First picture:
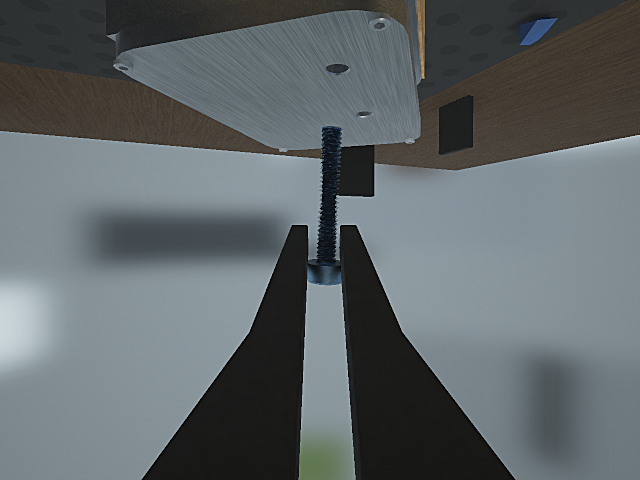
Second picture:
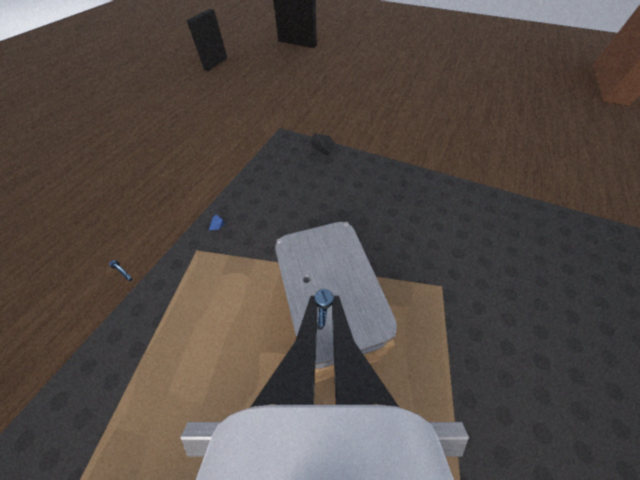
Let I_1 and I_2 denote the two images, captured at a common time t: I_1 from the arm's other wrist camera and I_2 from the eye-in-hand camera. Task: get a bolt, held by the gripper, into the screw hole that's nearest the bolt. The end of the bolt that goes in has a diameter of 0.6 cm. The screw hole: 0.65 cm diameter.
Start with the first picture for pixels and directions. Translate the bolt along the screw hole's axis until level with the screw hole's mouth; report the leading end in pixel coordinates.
(332, 64)
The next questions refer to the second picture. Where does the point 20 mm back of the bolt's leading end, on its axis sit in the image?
(322, 312)
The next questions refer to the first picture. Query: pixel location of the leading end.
(332, 127)
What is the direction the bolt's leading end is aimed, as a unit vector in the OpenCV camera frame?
[0.04, -0.99, -0.13]
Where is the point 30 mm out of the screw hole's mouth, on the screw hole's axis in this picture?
(337, 175)
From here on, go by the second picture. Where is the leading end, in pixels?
(321, 323)
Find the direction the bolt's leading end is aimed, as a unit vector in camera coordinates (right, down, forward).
[-0.04, 0.63, 0.77]
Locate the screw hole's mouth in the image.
(320, 325)
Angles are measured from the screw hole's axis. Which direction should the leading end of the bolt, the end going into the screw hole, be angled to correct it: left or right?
right
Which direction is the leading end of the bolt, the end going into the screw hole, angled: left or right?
left
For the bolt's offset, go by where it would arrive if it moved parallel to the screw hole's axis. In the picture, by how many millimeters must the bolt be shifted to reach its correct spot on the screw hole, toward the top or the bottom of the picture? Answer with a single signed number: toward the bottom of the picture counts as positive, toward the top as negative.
-3.1 mm
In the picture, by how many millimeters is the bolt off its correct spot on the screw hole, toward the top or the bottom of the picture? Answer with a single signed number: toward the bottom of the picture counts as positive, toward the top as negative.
+3.1 mm
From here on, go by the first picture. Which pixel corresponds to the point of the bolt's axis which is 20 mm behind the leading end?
(328, 200)
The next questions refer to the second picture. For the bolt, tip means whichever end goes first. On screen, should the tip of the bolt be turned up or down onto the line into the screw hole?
up
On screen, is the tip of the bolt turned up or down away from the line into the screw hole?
down
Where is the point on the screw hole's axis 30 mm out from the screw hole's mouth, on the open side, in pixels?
(319, 313)
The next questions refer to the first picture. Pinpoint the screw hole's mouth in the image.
(337, 69)
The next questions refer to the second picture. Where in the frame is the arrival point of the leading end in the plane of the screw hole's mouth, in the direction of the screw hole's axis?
(322, 329)
